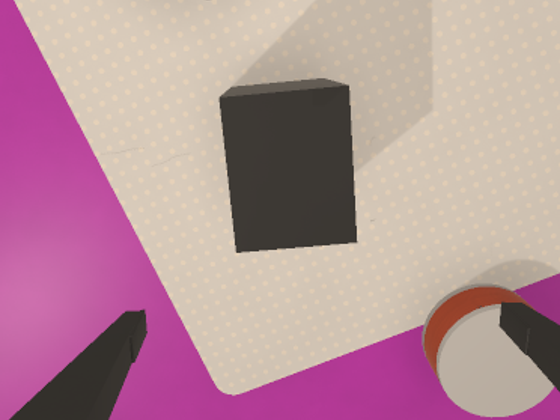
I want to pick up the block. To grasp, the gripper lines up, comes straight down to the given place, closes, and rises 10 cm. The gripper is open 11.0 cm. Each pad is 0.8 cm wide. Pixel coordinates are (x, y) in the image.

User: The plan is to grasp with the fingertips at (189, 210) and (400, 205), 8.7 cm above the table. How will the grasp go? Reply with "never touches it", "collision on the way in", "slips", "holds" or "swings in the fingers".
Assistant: holds
